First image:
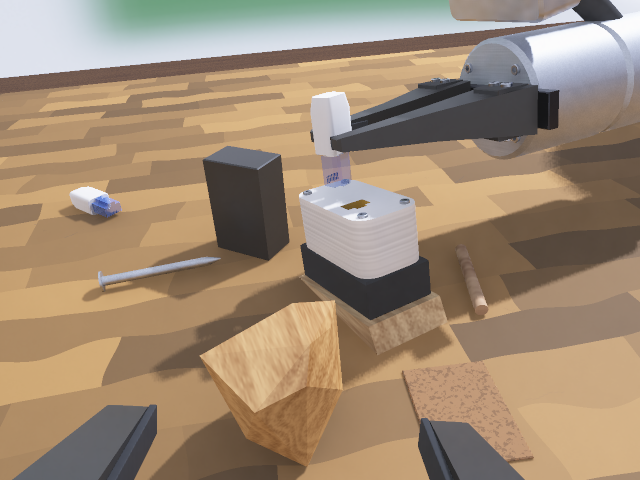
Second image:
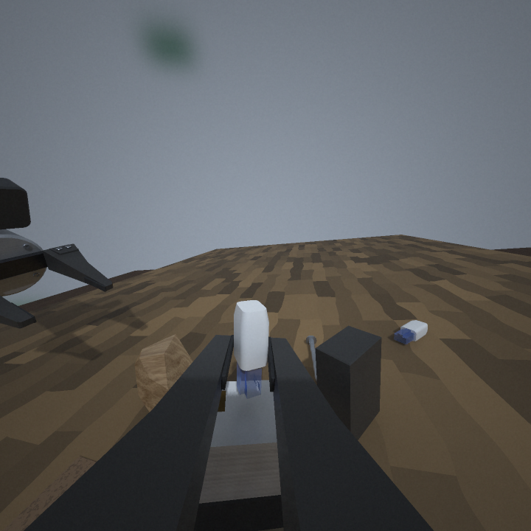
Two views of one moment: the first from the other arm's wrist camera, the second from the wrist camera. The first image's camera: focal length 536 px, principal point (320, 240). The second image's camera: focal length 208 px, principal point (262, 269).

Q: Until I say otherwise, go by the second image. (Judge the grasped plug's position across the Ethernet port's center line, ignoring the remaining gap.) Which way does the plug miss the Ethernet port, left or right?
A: right

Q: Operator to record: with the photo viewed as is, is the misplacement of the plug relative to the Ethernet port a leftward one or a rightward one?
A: Rightward

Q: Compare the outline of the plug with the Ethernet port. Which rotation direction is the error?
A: Counterclockwise
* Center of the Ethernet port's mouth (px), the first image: (355, 204)
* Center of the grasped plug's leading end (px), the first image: (338, 183)
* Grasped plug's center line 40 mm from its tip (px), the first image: (328, 95)
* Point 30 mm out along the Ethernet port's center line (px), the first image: (347, 138)
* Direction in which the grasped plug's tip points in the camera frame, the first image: [0.12, 0.90, 0.41]
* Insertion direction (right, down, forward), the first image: [0.14, 0.92, 0.38]
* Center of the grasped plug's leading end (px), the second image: (249, 387)
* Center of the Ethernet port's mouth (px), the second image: (217, 400)
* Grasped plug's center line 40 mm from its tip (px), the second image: (251, 306)
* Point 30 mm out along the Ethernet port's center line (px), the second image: (219, 342)
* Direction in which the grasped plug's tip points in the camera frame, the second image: [-0.03, 0.98, 0.20]
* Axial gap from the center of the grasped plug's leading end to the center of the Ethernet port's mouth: 7.0 mm
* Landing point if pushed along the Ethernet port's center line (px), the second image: (248, 400)
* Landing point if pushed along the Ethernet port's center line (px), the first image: (340, 197)

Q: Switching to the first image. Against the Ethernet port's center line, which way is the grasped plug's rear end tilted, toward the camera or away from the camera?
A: Toward

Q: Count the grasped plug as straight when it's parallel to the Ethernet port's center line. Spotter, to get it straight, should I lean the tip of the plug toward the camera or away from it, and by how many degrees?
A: Toward the camera, 2°
